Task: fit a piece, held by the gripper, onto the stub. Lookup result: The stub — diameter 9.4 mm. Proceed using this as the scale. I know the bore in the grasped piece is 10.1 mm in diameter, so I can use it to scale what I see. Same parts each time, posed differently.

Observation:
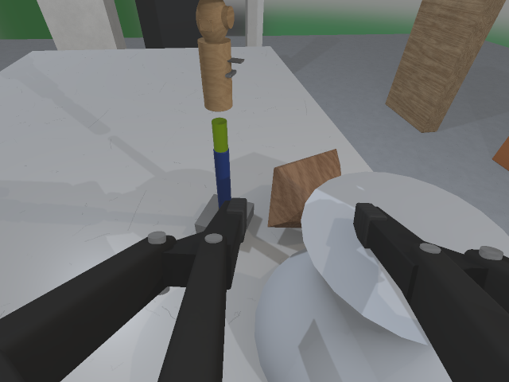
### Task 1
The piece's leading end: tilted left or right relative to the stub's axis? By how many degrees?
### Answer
0.0°

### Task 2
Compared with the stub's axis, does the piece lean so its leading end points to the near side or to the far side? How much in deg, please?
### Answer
0.1° to the near side

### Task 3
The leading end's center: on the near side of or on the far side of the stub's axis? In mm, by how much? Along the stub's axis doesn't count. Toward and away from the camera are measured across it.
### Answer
1.3 mm to the near side

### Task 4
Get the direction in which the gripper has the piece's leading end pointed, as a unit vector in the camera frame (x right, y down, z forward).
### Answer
[-0.02, 0.75, 0.66]

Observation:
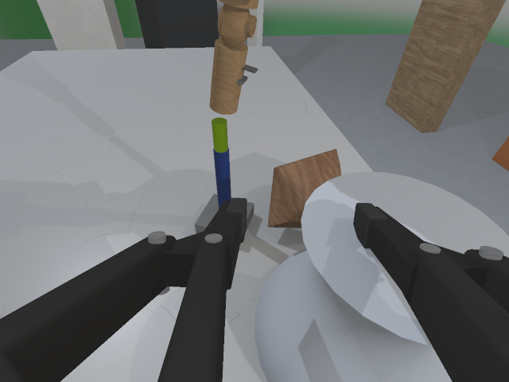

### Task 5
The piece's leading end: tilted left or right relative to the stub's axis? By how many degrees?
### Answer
9.7° left

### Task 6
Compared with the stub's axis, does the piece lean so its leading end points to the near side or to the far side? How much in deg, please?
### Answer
4.5° to the far side

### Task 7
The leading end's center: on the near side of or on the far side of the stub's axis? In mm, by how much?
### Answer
2.4 mm to the near side

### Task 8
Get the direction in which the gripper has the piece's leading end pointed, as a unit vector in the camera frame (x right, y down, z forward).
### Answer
[-0.20, 0.69, 0.69]

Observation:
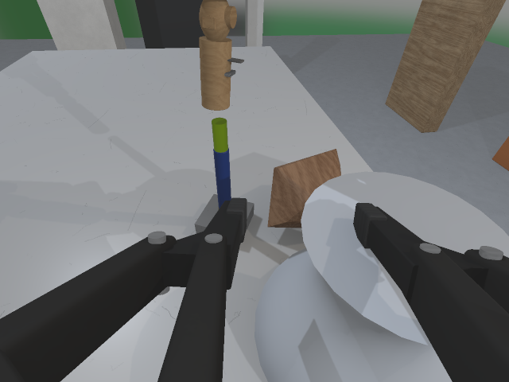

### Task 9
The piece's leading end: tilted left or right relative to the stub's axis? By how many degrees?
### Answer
4.0° left

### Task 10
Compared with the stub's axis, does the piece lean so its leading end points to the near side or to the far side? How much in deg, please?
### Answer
3.4° to the near side

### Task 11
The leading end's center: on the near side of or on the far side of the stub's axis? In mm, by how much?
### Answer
0.8 mm to the near side

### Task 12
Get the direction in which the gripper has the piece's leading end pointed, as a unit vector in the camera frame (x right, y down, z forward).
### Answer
[-0.08, 0.79, 0.61]
